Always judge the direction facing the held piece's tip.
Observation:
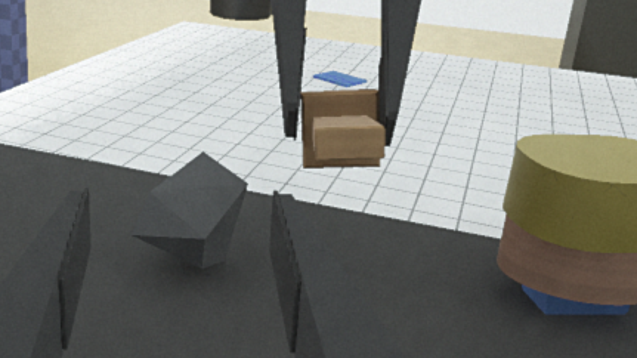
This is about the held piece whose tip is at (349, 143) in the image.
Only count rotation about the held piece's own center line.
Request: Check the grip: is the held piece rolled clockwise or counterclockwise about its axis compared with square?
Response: Counterclockwise

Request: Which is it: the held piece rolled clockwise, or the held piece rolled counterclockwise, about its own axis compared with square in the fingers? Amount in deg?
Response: Counterclockwise, 7.3 degrees
